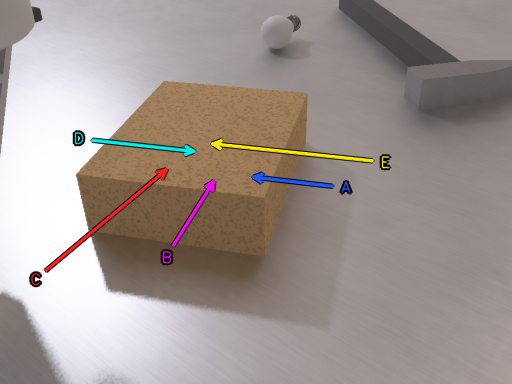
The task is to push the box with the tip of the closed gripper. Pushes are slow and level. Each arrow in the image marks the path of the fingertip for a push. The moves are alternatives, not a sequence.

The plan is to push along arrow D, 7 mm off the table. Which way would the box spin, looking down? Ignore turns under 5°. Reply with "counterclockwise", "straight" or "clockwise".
clockwise

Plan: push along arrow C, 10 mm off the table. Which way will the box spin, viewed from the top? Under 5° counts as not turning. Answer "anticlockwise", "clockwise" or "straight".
clockwise
